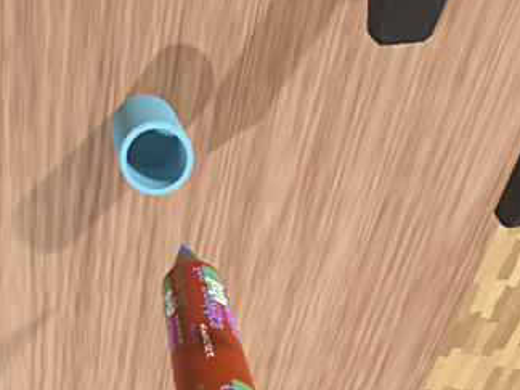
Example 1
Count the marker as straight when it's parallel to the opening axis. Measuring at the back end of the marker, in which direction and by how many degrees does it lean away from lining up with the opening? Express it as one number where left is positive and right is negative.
+4°

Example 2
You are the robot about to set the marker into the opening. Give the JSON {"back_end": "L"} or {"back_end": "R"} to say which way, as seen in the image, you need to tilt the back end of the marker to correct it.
{"back_end": "R"}

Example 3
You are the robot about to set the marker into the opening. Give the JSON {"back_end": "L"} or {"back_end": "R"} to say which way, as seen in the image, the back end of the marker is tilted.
{"back_end": "L"}

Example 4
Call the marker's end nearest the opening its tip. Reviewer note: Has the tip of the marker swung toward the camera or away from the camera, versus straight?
The tip has swung 3° away from the camera.

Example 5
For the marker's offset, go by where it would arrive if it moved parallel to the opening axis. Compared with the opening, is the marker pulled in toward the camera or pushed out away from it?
Pushed out

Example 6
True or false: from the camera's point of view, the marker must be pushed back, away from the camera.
False
